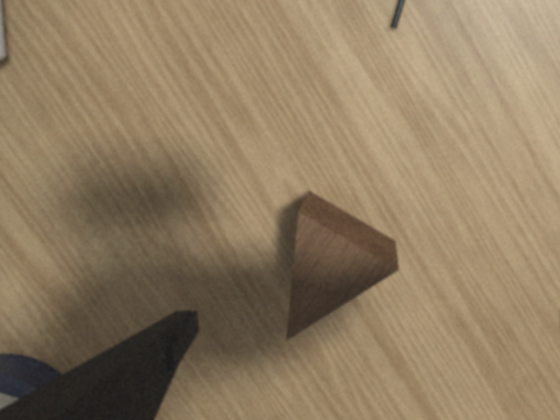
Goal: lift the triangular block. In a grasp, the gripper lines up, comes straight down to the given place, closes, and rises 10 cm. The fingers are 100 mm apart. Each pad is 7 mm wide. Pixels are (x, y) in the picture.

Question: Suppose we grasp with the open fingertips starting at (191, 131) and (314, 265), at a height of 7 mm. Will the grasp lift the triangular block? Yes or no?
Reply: No
